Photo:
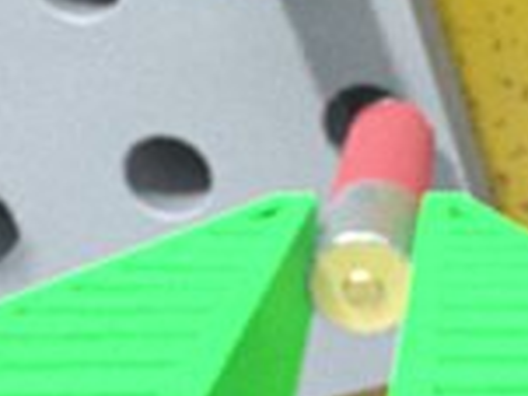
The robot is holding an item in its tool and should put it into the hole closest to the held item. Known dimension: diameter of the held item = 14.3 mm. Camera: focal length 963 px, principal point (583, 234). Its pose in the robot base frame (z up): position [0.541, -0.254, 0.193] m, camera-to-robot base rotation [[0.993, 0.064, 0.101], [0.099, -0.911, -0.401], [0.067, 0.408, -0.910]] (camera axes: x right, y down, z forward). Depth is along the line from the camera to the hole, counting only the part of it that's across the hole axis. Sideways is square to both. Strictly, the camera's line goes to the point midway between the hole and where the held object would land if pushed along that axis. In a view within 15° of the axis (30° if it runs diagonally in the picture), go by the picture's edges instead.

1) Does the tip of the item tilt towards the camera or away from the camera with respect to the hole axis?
Towards

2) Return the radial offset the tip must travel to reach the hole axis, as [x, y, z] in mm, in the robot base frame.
[-5.4, -0.2, 0.0]

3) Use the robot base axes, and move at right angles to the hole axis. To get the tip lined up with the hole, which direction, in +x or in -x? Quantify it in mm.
5 mm -x

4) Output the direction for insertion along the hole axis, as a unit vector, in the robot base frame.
[0.00, 0.00, -1.00]

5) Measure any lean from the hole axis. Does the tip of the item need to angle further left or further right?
Further right

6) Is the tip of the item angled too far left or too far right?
Too far left

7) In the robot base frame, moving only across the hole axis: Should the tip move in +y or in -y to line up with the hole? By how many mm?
0 mm

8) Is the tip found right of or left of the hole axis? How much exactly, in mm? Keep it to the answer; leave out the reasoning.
5 mm right
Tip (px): (393, 139)
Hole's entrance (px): (366, 126)
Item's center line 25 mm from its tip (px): (380, 201)
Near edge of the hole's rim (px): (381, 89)
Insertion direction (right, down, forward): [-0.07, -0.41, 0.91]
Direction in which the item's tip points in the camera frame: [-0.10, -0.45, 0.88]
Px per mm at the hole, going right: 5.9
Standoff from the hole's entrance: 6 mm
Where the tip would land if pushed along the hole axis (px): (397, 128)
